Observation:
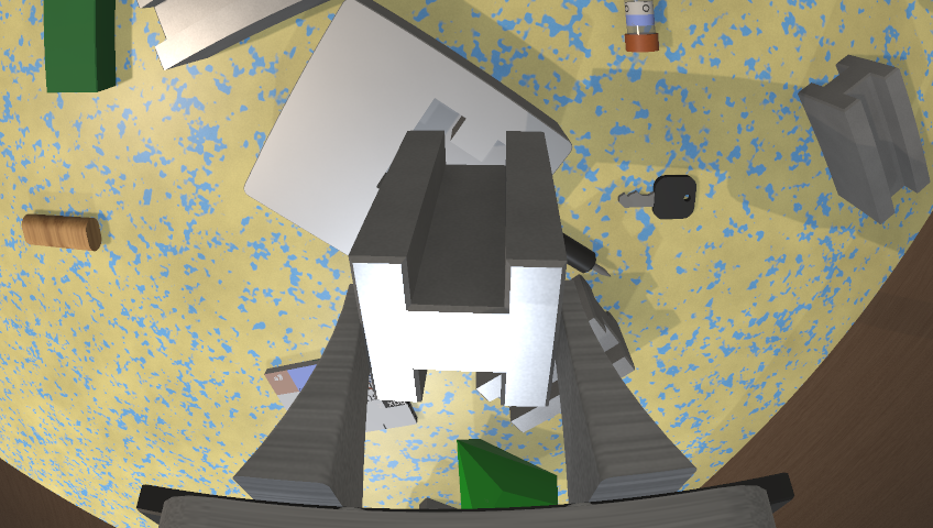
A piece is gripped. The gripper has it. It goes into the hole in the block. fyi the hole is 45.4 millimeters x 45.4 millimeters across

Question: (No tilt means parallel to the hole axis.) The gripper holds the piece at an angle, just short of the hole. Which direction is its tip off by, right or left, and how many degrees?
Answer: Right, 3 degrees

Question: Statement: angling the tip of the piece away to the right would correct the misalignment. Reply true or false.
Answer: false

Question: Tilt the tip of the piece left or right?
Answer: Left

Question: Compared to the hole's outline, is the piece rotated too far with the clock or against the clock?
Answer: against

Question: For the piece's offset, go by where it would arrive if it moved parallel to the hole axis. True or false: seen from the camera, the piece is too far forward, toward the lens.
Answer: True

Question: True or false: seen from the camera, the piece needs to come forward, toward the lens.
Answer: False

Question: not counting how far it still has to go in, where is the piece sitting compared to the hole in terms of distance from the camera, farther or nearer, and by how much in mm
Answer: nearer, 9.7 mm

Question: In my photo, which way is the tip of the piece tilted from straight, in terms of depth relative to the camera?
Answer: Toward the camera

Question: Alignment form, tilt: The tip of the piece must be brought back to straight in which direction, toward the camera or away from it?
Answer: The tip must be brought back 7° away from the camera.

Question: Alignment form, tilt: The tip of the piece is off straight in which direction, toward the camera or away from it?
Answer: The tip is off straight by 7° toward the camera.

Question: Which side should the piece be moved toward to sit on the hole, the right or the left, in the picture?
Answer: left

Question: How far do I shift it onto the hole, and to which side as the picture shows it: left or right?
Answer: 9.7 mm to the left
